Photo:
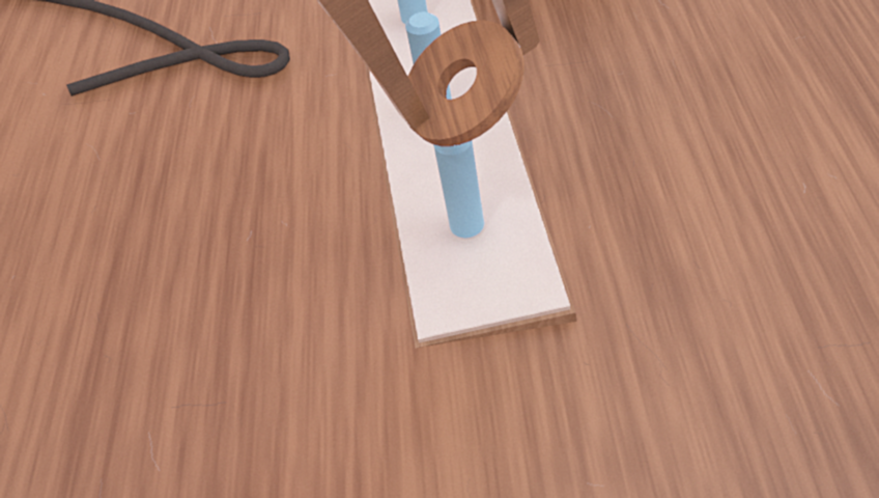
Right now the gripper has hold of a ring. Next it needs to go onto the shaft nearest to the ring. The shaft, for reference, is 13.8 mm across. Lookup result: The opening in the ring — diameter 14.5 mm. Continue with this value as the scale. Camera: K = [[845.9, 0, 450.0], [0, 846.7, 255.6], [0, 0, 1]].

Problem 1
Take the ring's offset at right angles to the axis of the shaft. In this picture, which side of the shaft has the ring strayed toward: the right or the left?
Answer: It has strayed toward the right.

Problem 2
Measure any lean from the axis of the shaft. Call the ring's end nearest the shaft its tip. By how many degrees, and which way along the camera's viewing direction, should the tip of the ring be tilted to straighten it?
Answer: 8.5° toward the camera

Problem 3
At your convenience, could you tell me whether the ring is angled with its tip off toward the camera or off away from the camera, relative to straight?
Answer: Away

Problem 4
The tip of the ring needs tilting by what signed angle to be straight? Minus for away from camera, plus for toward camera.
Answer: +8.5°

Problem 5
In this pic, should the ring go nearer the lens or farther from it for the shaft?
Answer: Farther

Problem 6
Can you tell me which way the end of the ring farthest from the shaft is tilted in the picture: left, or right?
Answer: Left

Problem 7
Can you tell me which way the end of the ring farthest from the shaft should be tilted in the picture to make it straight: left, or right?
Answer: Right
